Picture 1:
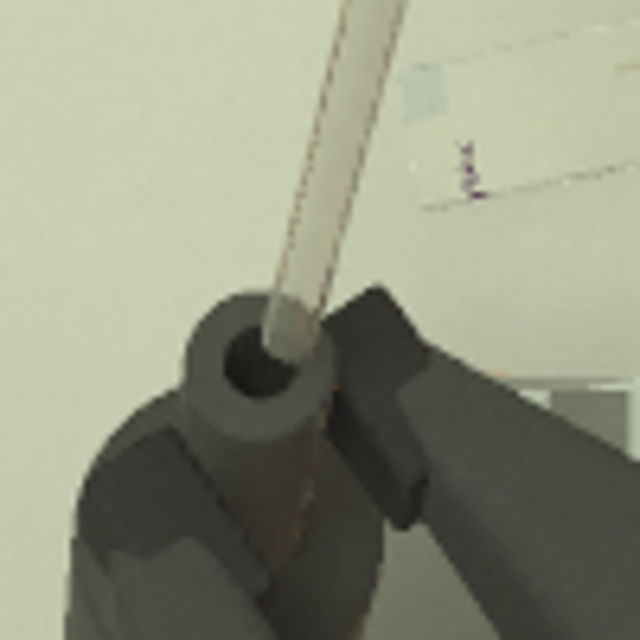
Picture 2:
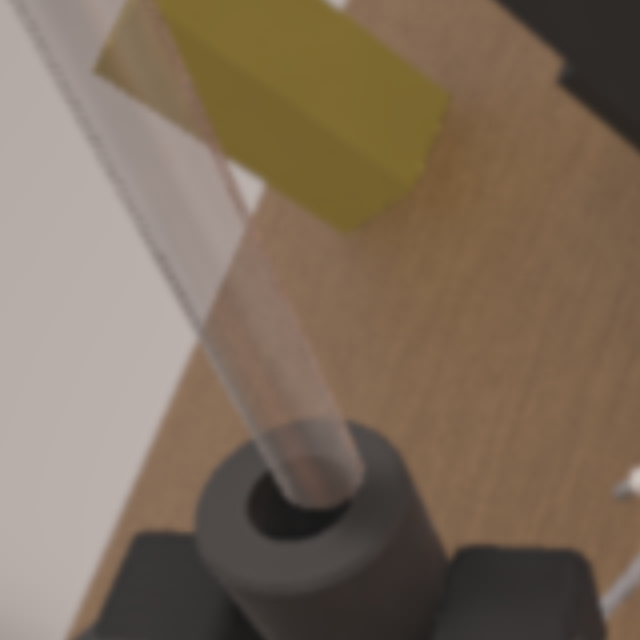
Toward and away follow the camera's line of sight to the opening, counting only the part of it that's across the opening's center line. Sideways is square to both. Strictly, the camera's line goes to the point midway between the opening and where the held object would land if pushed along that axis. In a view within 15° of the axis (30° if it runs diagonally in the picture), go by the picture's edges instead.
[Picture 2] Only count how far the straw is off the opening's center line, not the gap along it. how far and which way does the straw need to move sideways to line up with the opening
1.7 mm left
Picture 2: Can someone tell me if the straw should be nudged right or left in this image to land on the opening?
It should be nudged left.
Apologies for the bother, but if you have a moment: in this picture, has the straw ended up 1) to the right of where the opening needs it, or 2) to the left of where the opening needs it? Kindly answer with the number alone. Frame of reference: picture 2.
1
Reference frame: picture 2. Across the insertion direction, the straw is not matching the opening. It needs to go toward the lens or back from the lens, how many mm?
Back from the lens, 1.6 mm.
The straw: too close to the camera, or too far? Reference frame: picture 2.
Too close
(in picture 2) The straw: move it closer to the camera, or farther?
Farther
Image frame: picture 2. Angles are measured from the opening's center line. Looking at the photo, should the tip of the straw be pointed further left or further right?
It should be pointed further right.
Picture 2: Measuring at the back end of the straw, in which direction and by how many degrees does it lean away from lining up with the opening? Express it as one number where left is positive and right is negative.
-1.9°
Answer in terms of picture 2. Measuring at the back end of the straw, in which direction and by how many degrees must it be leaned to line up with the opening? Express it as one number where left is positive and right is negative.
+1.9°
